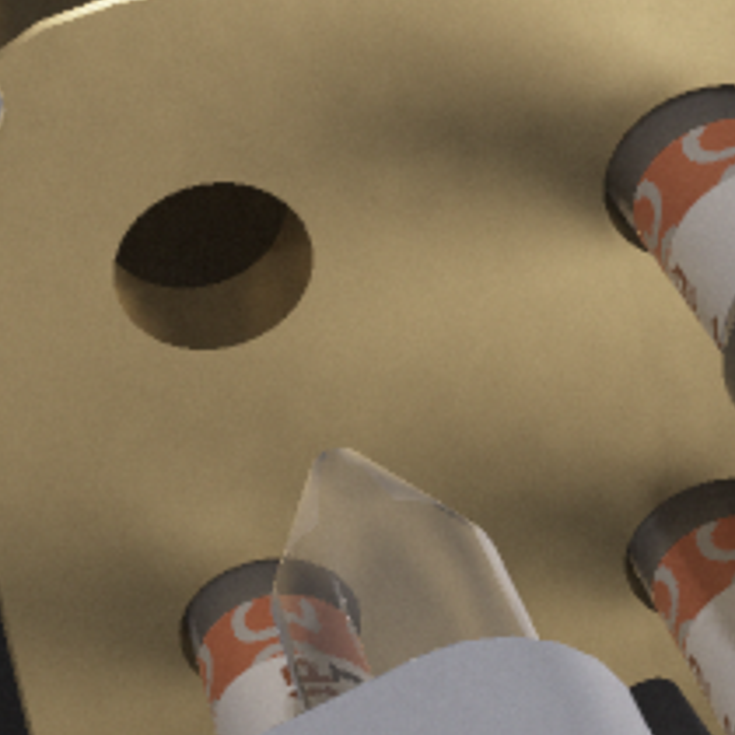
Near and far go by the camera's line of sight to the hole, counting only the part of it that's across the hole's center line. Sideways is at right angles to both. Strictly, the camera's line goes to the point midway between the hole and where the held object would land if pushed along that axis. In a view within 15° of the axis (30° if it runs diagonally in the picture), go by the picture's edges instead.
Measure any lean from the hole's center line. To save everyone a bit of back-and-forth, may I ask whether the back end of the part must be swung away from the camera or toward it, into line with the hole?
Away
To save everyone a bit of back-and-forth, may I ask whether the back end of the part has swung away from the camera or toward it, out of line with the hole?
Toward
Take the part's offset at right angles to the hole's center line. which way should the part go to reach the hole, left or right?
left
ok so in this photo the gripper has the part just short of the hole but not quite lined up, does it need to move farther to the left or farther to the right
farther to the left
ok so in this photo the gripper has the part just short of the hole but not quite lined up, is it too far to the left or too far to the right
too far to the right
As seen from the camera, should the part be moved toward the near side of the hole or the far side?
far
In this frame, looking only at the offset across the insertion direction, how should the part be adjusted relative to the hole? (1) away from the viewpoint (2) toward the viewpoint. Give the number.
1
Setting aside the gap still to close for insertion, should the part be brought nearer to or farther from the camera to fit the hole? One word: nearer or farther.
farther
